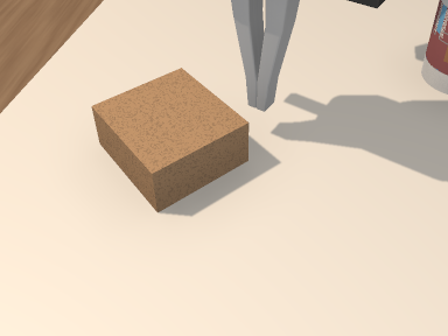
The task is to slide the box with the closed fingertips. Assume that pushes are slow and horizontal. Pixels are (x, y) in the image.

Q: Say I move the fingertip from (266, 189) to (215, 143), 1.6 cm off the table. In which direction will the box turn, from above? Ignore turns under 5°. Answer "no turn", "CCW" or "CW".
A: CCW
